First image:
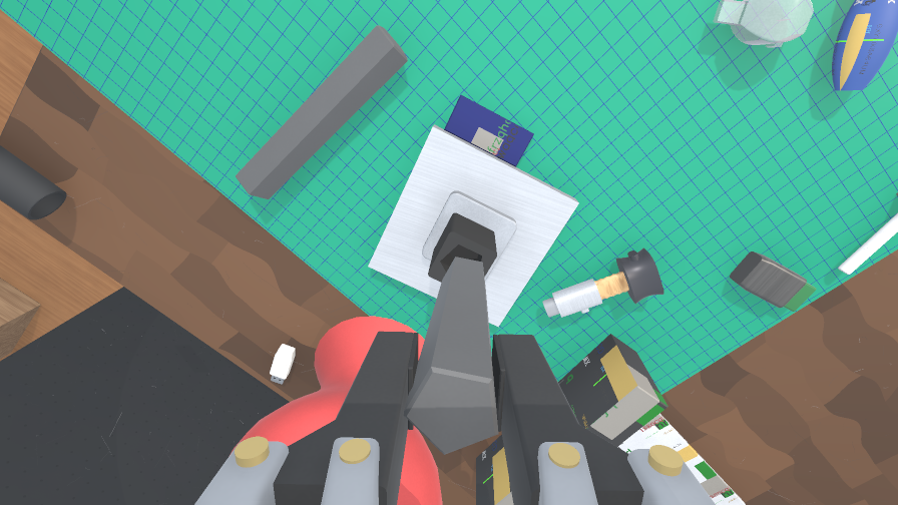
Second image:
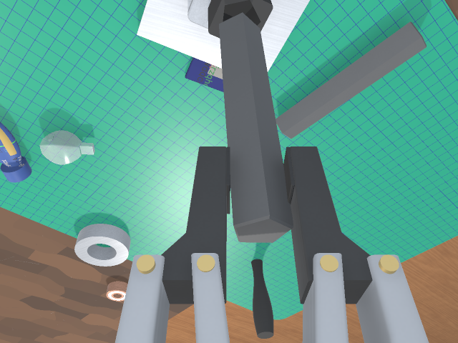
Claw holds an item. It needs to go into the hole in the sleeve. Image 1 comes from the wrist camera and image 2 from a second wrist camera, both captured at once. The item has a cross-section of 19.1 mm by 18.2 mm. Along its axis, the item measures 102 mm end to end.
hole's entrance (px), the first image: (462, 264)
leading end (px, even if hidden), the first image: (465, 277)
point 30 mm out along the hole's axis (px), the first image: (459, 296)
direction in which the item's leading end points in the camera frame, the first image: [0.05, -0.20, 0.98]
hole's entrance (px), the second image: (240, 19)
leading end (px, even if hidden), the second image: (238, 31)
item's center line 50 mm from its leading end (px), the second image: (247, 109)
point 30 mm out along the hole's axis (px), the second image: (245, 47)
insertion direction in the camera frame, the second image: [-0.05, -0.69, 0.72]
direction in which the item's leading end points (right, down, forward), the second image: [-0.06, -0.82, 0.57]
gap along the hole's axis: 12.7 mm
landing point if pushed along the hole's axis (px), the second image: (236, 20)
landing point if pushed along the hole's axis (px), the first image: (466, 264)
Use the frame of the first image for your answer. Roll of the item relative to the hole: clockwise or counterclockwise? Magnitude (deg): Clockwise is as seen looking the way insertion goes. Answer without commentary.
counterclockwise, 16 degrees
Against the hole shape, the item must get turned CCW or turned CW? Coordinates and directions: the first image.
CW
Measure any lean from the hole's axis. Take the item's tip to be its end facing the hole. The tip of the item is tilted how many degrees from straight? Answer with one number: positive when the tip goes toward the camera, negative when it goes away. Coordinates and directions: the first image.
-11°
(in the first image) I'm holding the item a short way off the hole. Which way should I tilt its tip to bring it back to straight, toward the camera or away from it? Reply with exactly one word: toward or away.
toward
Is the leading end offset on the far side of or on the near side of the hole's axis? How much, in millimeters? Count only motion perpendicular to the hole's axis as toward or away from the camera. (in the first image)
near side, 0.1 mm
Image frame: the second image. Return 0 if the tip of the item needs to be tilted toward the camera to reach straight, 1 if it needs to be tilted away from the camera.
1
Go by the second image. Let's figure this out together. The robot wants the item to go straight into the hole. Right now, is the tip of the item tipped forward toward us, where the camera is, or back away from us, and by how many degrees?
Forward toward us, 11 degrees.
